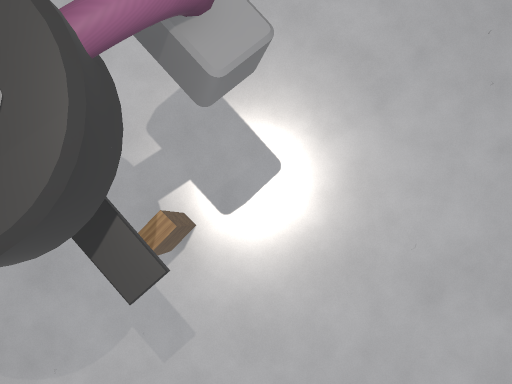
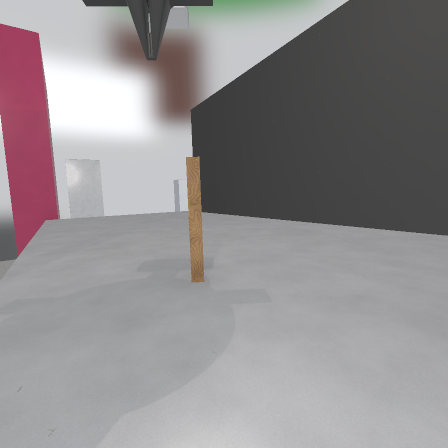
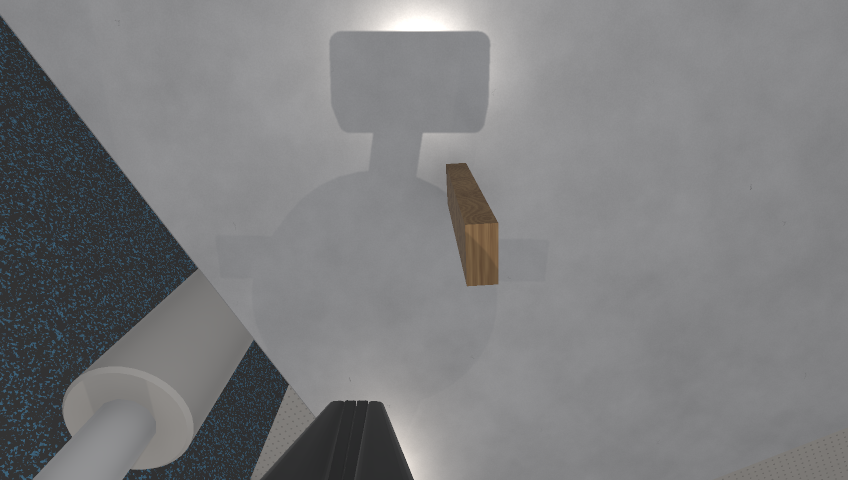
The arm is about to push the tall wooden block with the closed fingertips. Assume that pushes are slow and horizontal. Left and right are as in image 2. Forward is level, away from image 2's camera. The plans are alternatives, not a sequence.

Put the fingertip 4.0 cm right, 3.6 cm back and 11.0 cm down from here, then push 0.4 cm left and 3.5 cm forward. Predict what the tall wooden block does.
It starts to tip over.

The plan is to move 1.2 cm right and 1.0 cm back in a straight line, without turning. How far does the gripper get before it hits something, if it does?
All the way

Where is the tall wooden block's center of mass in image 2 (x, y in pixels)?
(195, 220)

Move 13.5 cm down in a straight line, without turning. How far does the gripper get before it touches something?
All the way
